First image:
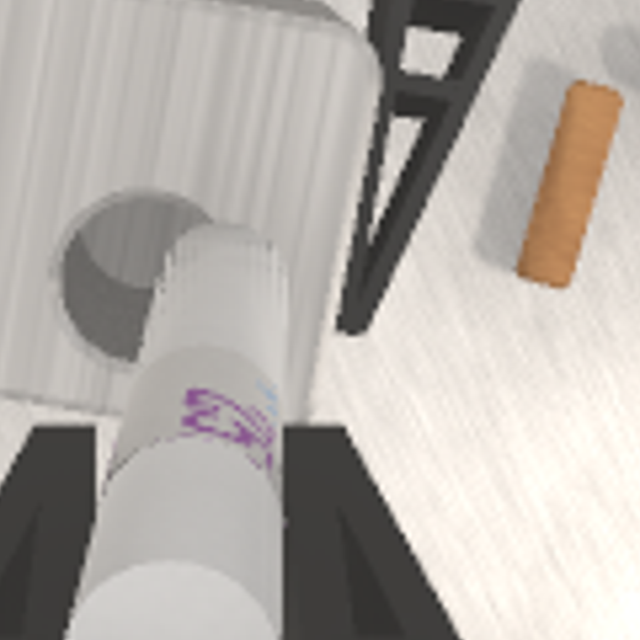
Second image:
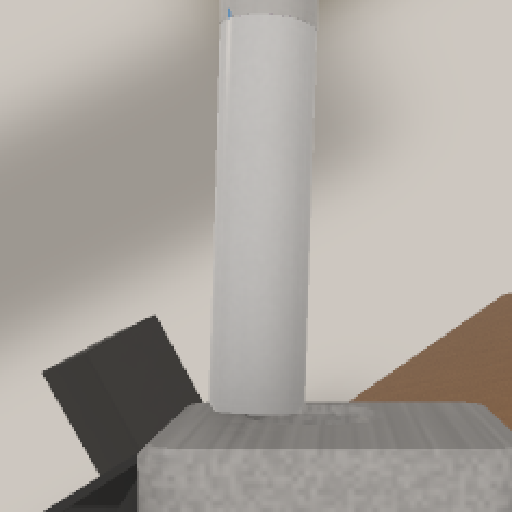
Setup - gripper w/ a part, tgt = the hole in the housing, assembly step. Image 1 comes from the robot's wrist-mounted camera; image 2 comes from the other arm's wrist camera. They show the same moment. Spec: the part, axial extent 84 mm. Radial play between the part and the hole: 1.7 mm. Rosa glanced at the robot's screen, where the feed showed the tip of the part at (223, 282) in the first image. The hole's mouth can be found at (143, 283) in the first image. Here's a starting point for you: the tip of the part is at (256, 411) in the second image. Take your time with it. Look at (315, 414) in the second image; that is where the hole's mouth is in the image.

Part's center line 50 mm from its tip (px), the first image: (199, 458)
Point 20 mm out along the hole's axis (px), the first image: (138, 327)
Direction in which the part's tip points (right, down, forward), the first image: [0.04, -0.26, 0.97]
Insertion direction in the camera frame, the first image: [0.00, -0.20, 0.98]
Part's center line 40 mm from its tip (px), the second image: (267, 49)
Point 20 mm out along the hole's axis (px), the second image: (314, 235)
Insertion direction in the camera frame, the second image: [0.00, 1.00, 0.09]
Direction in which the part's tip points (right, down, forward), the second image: [-0.03, 1.00, 0.03]
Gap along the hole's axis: 0.5 mm
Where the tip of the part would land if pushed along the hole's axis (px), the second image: (256, 415)
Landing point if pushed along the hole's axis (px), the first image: (223, 281)
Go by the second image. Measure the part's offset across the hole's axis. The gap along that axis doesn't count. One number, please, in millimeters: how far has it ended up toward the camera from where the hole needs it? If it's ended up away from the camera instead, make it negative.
+1.0 mm
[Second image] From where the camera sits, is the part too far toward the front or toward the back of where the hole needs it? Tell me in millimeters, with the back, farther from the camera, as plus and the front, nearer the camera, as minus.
-1.0 mm
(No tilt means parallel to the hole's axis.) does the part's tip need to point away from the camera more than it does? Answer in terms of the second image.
yes
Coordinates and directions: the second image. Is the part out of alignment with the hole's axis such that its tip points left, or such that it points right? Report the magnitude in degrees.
Left, 2 degrees
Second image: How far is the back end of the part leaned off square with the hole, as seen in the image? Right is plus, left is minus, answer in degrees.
2°
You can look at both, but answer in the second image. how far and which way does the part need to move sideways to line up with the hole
6.6 mm right
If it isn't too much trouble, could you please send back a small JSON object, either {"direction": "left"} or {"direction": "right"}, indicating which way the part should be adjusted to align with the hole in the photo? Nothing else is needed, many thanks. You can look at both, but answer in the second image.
{"direction": "right"}
